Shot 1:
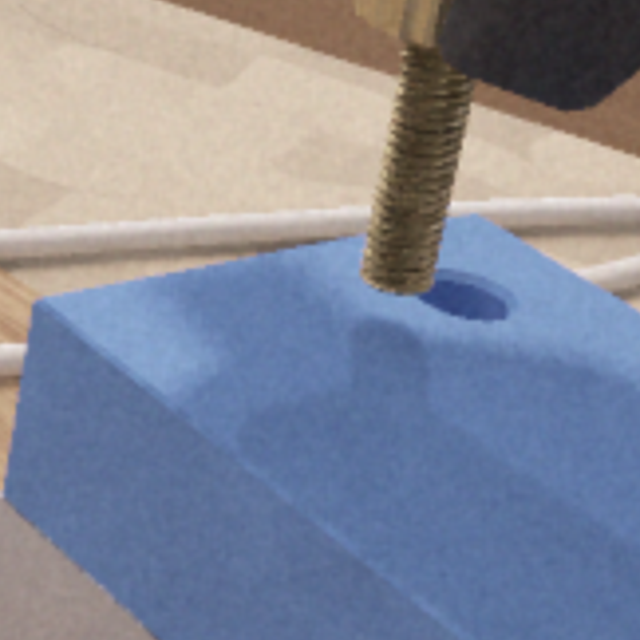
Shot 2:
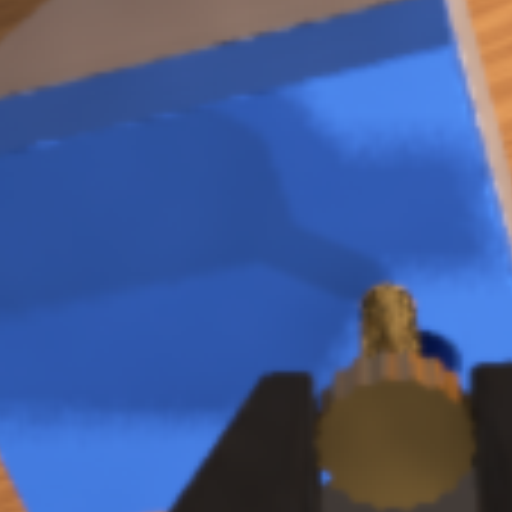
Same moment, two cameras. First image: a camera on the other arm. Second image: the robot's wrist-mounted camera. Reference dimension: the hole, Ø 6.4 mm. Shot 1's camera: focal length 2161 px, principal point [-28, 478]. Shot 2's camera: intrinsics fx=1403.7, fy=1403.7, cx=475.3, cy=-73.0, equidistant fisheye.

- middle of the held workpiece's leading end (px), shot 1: [395, 280]
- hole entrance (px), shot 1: [464, 294]
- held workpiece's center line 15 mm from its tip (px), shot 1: [440, 64]
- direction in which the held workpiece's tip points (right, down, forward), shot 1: [-0.08, 0.85, 0.52]
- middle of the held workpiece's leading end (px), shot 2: [388, 307]
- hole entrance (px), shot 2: [420, 363]
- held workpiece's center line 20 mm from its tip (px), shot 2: [395, 431]
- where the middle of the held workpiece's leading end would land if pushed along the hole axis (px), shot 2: [388, 290]
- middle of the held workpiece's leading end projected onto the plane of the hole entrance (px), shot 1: [385, 319]

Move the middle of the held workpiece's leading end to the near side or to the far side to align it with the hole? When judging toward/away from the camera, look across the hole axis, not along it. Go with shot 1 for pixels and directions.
far side

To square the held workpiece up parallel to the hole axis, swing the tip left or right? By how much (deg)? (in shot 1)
left, 3 degrees
